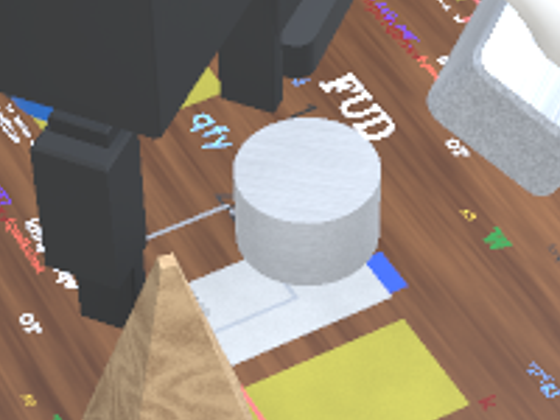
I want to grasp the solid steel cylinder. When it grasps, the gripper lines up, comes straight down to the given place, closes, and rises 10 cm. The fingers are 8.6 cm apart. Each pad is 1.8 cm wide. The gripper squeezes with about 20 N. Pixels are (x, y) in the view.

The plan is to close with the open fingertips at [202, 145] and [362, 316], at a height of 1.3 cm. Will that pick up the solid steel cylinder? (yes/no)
yes
